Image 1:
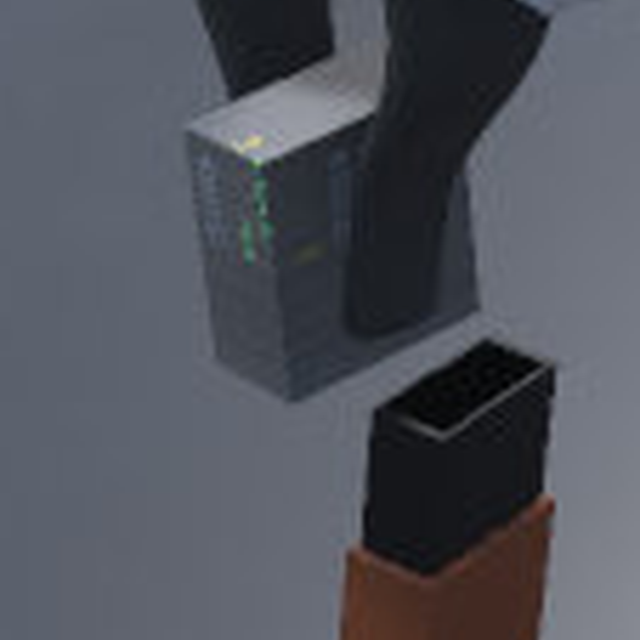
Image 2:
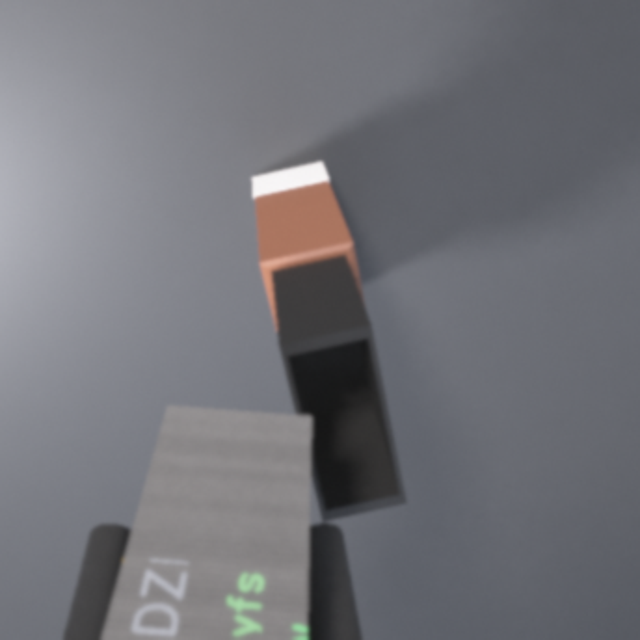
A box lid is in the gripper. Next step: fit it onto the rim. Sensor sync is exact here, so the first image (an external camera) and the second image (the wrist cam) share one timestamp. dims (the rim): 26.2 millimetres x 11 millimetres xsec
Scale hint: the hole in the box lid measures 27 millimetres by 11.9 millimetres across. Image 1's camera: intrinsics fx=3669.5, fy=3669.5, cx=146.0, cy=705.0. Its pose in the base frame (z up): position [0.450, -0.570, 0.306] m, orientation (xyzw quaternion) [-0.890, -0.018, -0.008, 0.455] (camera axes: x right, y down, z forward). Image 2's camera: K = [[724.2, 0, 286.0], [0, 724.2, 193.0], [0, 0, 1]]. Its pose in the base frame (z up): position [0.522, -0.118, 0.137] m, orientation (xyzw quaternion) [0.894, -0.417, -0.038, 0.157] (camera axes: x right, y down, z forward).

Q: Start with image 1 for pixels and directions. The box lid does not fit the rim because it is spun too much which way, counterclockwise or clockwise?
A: clockwise
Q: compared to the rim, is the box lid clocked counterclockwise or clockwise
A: clockwise
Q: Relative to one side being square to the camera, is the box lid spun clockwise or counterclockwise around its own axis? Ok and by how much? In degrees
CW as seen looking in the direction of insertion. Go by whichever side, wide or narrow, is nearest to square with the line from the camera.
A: 35° counterclockwise
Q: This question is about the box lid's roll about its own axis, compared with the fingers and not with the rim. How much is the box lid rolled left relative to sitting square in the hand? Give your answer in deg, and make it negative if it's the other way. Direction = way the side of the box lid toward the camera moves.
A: 0
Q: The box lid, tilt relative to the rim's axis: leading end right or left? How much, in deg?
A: 10° right
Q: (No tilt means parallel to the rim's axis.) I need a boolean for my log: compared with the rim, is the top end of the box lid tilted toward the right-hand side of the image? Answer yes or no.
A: no
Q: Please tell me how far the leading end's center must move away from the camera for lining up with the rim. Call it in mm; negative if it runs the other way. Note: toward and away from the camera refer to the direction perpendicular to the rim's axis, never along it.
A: -3.7
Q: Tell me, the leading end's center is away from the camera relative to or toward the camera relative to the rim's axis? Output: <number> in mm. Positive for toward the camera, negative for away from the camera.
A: -3.7
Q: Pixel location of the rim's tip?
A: [465, 385]
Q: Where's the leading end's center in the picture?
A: [349, 339]
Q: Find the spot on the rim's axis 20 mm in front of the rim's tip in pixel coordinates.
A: [478, 248]
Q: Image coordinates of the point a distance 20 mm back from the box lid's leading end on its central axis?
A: [332, 202]
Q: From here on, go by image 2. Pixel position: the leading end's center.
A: [235, 509]
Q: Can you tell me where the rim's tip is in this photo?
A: [345, 428]
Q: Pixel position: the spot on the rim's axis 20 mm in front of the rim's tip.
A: [375, 558]
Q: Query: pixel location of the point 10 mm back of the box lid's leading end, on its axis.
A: [225, 586]
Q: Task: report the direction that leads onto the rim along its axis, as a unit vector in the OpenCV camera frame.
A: [-0.06, -0.31, 0.95]
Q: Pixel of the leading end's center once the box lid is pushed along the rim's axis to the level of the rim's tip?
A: [235, 489]
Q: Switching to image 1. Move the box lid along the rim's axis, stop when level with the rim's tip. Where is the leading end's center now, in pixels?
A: [347, 361]
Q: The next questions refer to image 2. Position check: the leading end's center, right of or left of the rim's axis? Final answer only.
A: Left
